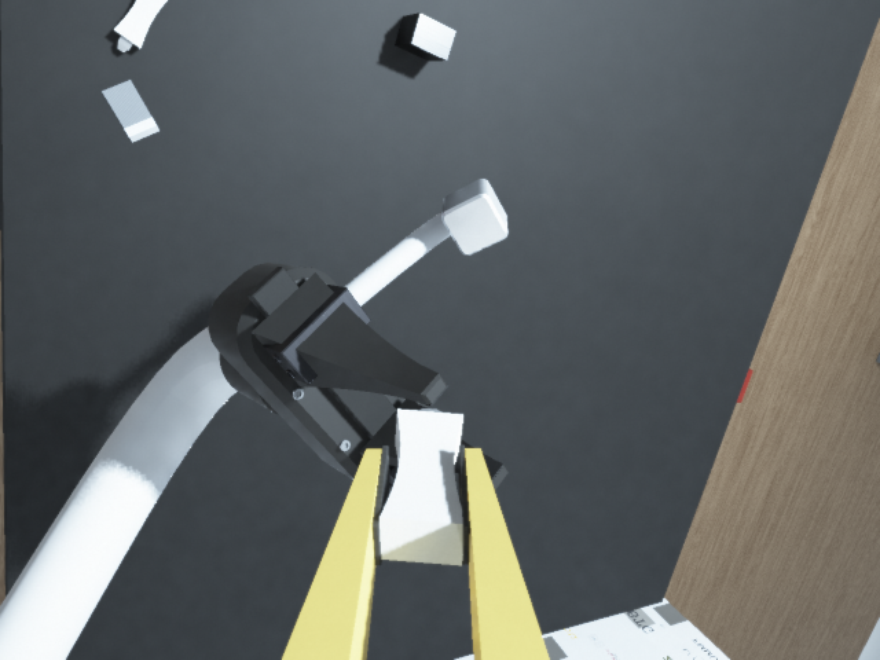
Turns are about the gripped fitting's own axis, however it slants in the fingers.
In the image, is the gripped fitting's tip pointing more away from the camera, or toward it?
away
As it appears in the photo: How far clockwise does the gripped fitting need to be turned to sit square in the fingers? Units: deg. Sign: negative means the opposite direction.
-5.1
